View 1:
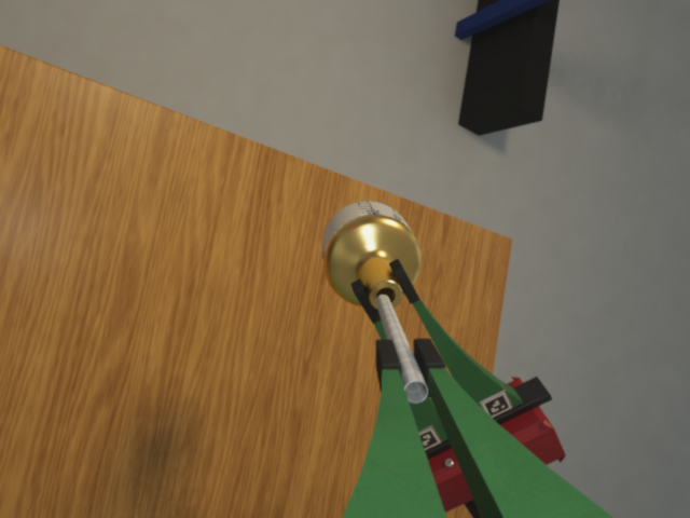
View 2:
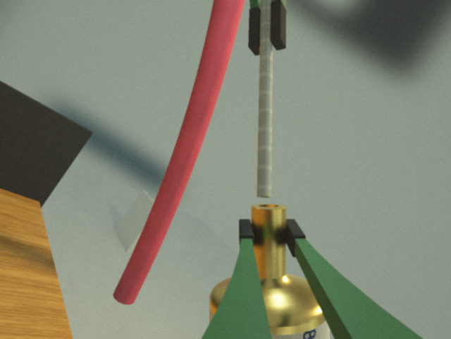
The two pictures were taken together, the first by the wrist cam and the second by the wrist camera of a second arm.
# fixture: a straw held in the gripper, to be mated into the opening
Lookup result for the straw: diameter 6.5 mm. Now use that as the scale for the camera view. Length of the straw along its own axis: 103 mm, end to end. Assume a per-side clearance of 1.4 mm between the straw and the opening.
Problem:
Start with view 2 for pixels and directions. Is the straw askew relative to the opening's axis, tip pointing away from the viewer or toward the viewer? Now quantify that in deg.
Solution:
toward, 14°

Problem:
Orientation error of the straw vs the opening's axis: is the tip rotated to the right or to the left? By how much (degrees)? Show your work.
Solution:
Tip at (263, 196)
50 mm back along its center line: (265, 95)
If it were straight, that would be at (264, 87)
The difference has a component of 1.1 px to the right
At about 2.12 px/mm, that's 1.1 / 2.12 = 0.5 mm
Its rear end leans asin(0.5 / 50) = 1° that way, so its tip points to the left
Answer: left, 1°
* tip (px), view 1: (382, 301)
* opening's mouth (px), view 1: (385, 296)
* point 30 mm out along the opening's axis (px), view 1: (397, 326)
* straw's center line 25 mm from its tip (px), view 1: (387, 314)
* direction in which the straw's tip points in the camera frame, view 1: [-0.02, -0.15, 0.99]
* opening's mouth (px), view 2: (268, 205)
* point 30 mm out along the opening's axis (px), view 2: (269, 140)
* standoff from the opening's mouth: 4.1 mm
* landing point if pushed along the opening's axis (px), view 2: (263, 205)
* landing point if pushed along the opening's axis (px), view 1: (381, 297)
